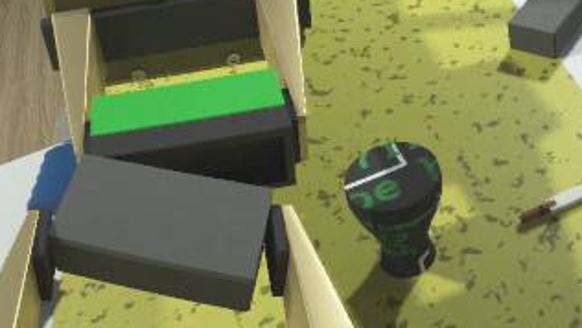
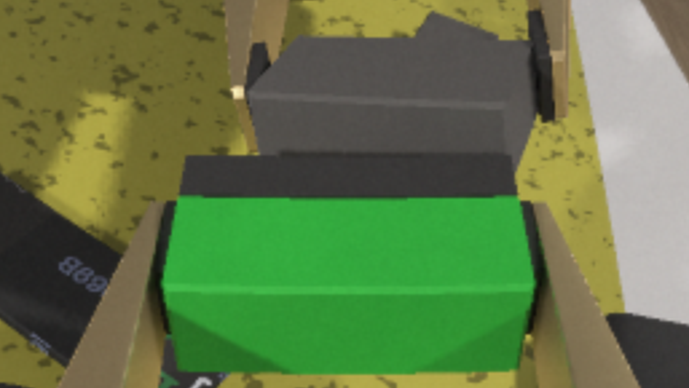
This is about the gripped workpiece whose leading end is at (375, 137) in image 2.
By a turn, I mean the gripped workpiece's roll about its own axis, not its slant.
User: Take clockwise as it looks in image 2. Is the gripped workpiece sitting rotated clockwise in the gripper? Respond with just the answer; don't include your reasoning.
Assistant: Yes
